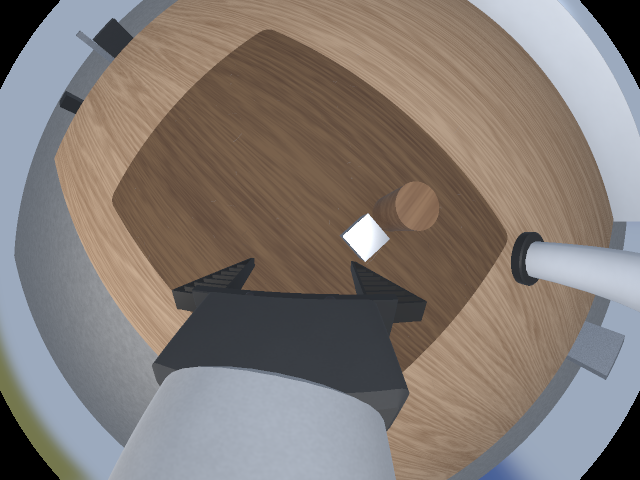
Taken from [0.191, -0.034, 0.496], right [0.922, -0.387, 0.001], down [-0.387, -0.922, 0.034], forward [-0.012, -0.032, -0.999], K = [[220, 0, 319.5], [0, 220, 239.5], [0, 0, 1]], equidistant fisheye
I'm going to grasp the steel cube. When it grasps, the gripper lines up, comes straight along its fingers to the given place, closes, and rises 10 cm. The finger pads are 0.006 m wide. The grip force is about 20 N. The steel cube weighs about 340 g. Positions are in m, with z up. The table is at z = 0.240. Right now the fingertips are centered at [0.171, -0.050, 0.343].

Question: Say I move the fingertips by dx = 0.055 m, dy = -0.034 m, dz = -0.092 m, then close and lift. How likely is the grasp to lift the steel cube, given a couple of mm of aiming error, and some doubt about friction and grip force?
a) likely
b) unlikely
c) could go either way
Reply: b
